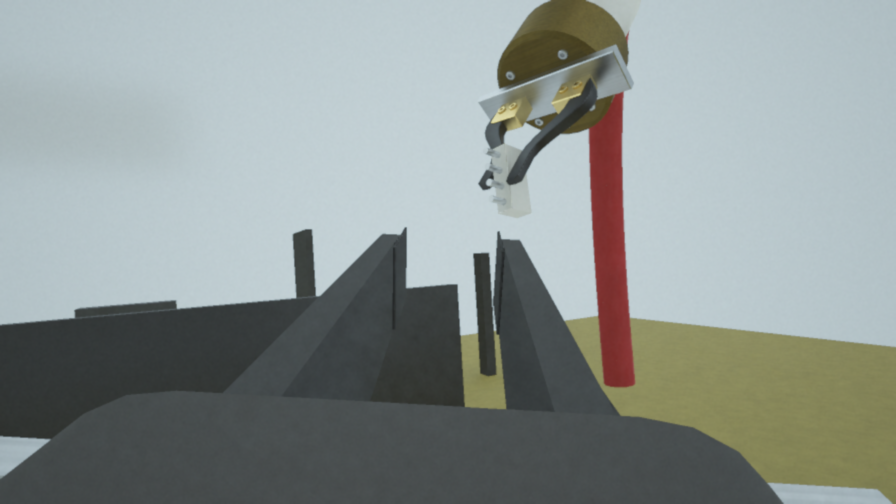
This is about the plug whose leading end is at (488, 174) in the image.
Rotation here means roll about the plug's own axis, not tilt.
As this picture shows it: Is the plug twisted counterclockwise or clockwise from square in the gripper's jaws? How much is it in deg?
Counterclockwise, 10 degrees
